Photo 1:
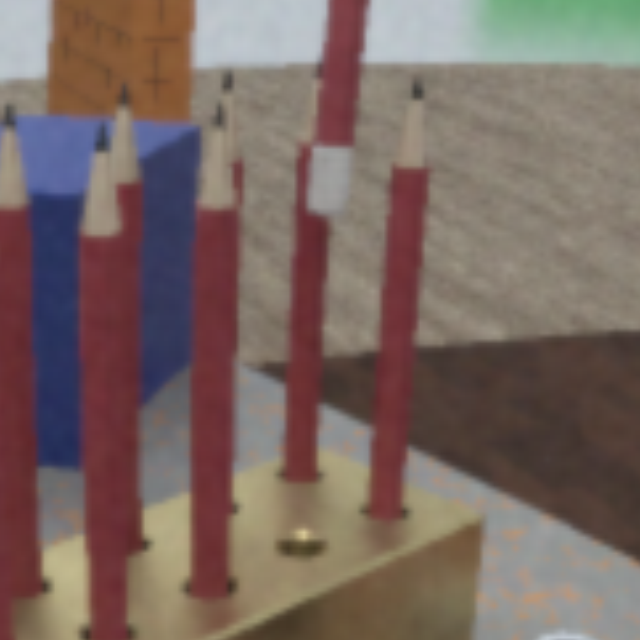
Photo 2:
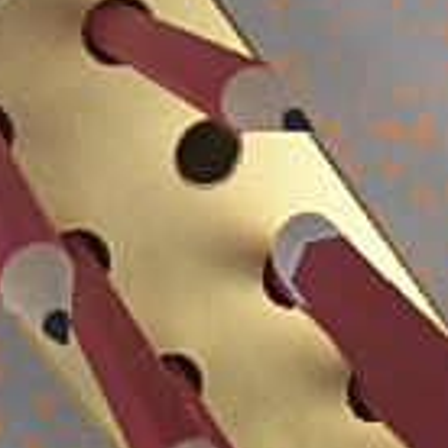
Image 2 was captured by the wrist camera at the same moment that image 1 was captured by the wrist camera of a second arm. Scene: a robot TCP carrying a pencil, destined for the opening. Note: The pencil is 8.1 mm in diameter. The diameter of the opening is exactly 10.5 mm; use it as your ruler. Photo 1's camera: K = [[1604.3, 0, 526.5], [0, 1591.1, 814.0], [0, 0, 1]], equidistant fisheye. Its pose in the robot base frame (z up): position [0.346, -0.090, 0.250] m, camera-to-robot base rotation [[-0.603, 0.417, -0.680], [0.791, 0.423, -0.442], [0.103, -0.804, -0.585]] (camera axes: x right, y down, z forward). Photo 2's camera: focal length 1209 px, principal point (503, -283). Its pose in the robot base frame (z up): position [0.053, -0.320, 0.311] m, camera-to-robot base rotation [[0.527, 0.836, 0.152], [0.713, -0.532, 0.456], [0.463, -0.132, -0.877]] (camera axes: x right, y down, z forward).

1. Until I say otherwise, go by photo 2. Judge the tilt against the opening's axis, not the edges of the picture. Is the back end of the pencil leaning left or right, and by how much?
Left, 8.7°
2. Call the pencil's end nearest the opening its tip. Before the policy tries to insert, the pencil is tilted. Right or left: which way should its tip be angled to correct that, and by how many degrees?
Left, 8.7 degrees
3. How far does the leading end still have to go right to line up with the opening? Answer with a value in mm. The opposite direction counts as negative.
6.7
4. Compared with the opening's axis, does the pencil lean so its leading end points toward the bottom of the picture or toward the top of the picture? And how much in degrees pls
3.9° down
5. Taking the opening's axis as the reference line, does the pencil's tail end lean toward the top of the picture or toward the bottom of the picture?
Up
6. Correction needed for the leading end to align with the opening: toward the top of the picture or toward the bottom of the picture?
Down
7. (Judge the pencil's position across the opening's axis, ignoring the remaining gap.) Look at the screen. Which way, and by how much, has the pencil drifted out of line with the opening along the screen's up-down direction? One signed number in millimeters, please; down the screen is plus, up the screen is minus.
-2.9 mm
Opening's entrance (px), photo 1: (301, 545)
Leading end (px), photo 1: (325, 215)
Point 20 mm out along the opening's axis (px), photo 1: (304, 460)
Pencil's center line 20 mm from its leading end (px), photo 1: (335, 117)
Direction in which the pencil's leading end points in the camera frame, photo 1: [-0.12, 0.89, 0.44]
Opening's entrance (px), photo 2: (208, 153)
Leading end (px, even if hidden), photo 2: (304, 246)
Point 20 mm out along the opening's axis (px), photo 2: (240, 176)
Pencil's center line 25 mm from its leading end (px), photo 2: (347, 296)
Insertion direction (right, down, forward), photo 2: [-0.46, 0.13, 0.88]
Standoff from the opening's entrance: 71.9 mm
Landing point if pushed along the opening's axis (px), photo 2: (170, 139)
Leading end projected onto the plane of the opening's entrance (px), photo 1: (309, 531)
